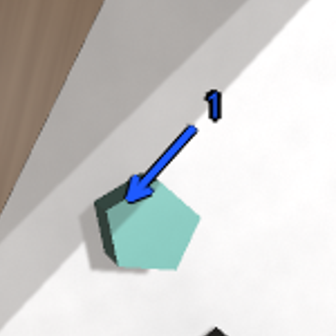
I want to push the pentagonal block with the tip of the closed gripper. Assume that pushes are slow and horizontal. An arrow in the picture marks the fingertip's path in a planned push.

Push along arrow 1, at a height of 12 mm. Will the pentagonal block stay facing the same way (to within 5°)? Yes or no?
No
